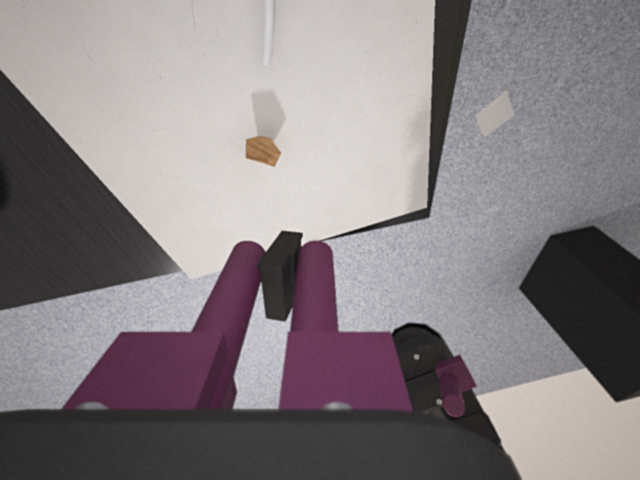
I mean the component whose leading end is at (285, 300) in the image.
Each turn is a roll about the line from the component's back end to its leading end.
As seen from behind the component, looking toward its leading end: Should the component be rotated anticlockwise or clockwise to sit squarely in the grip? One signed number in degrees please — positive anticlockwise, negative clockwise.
13
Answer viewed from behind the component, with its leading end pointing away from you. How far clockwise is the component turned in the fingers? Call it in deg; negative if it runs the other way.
13
